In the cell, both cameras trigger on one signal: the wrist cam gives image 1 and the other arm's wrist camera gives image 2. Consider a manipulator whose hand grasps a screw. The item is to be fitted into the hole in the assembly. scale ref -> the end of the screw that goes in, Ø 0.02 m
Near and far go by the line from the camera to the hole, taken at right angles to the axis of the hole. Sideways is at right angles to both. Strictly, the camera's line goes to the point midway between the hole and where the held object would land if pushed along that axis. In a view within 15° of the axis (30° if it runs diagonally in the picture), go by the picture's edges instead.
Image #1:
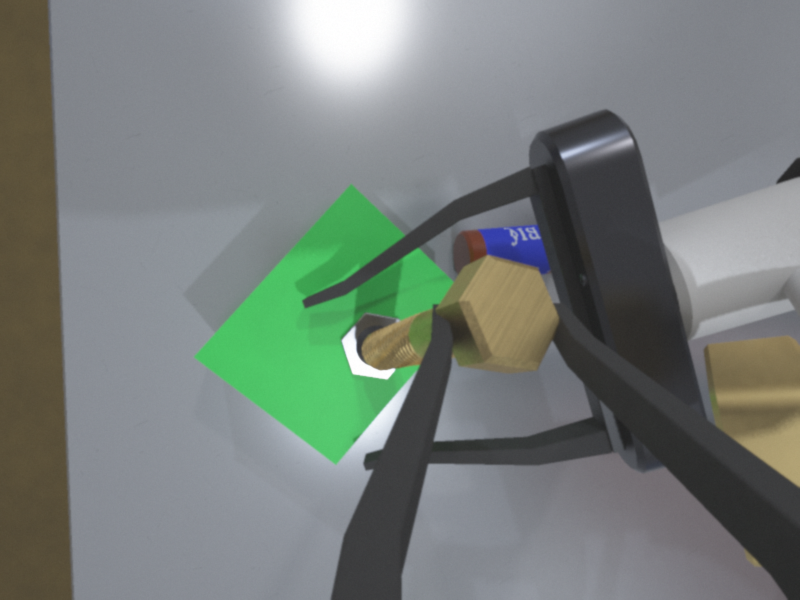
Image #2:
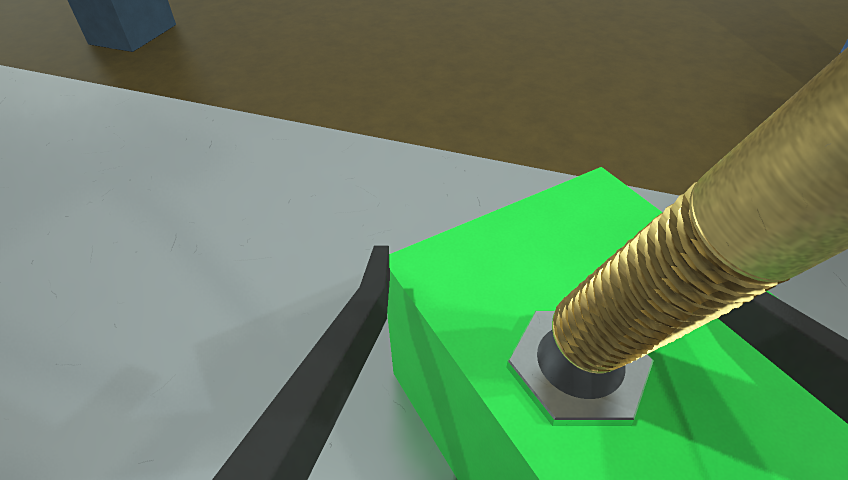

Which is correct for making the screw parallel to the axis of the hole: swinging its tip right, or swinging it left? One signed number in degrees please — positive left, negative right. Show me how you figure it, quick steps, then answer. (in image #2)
Tip at (589, 333)
50 mm back along its center line: (740, 229)
If it were straight, that would be at (649, 158)
The difference has a component of 107.5 px right
At about 6.78 px/mm, that's 107.5 / 6.78 = 15.9 mm
Its tail end leans asin(15.9 / 50) = 19° that way, so its tip points left
Answer: -19
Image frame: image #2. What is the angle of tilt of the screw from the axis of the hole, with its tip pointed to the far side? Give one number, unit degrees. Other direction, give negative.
10
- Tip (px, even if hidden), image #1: (380, 350)
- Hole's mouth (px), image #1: (376, 346)
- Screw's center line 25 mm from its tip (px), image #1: (402, 344)
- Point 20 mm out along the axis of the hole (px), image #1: (384, 354)
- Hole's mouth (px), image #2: (580, 359)
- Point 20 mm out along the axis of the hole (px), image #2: (597, 309)
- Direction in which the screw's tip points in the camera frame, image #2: [-0.20, 0.47, 0.86]
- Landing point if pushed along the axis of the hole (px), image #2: (580, 359)
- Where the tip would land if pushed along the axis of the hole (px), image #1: (376, 346)
